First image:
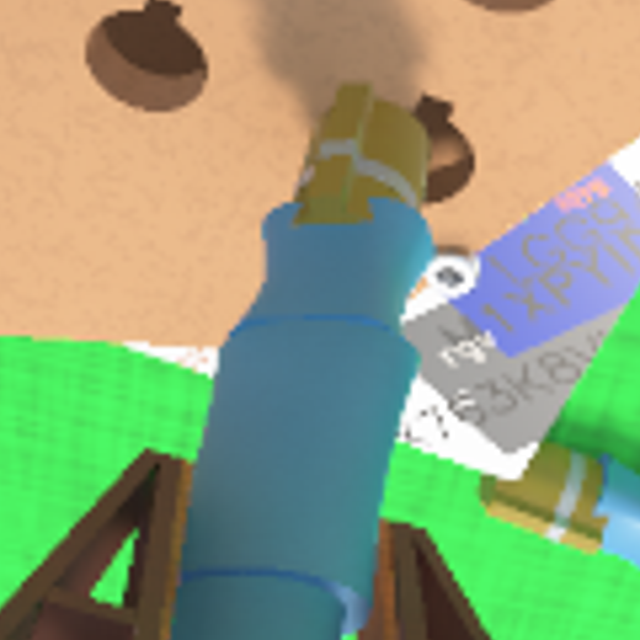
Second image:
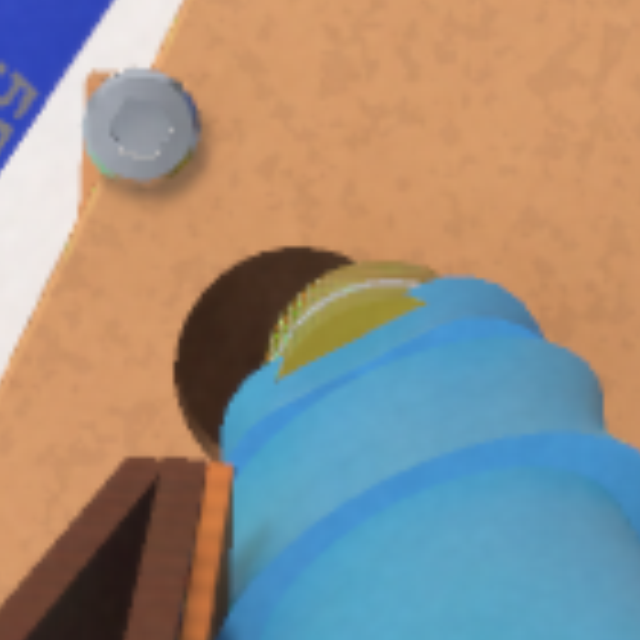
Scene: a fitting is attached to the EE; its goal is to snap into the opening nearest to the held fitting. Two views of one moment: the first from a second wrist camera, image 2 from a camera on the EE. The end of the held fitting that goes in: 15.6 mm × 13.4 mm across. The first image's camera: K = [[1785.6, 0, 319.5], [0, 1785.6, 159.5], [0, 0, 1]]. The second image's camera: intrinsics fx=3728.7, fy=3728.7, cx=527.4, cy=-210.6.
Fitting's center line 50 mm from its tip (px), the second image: [427, 543]
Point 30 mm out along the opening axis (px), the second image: [308, 457]
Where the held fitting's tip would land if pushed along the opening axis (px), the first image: [372, 142]
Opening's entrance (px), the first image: [412, 157]
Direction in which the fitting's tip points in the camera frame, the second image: [-0.08, 0.01, 1.00]
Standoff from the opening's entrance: 0.2 mm
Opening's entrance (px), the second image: [297, 370]
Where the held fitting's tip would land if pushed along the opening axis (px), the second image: [381, 377]
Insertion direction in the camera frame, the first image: [0.18, -0.64, 0.75]

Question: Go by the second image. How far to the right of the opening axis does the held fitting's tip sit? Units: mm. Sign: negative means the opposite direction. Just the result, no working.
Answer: 4.7
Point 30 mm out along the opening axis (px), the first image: [368, 352]

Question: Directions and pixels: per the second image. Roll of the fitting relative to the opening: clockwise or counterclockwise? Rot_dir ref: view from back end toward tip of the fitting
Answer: Counterclockwise

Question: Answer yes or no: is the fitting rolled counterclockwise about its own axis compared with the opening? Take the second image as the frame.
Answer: Yes
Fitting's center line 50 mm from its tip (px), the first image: [282, 495]

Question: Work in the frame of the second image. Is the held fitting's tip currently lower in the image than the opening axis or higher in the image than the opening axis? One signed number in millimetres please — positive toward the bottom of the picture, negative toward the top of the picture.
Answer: 0.5

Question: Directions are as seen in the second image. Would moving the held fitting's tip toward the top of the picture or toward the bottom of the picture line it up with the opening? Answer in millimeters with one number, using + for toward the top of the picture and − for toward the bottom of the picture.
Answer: 0.5
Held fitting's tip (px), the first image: [372, 142]
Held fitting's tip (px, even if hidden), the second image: [381, 377]

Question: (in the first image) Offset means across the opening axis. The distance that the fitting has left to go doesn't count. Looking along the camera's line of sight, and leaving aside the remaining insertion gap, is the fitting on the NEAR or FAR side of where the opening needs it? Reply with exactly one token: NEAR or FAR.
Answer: NEAR

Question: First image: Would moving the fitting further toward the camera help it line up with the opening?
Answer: No
